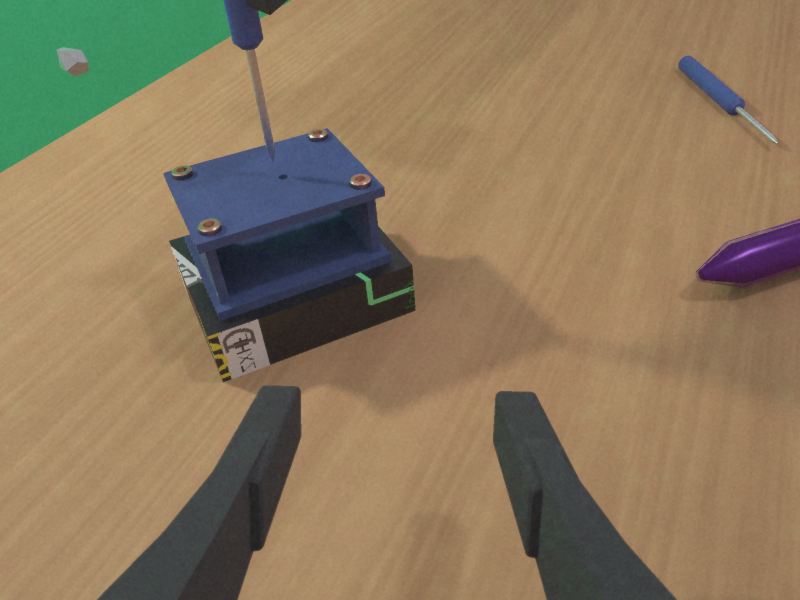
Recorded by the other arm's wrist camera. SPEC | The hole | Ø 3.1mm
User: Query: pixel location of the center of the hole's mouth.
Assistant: (283,176)
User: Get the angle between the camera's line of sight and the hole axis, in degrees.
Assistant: 61.6
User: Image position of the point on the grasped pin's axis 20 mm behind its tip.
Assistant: (260,101)
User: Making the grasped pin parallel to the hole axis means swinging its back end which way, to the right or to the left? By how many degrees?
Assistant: 0.0°
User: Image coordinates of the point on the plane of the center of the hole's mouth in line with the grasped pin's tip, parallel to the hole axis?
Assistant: (276,175)
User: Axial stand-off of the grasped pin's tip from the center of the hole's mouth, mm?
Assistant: 4.9 mm
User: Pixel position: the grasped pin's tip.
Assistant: (273,161)
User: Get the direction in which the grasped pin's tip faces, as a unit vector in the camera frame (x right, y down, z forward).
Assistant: [0.07, 0.77, 0.64]
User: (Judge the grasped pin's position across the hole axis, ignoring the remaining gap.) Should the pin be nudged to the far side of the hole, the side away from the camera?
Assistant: No
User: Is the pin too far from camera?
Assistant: Yes
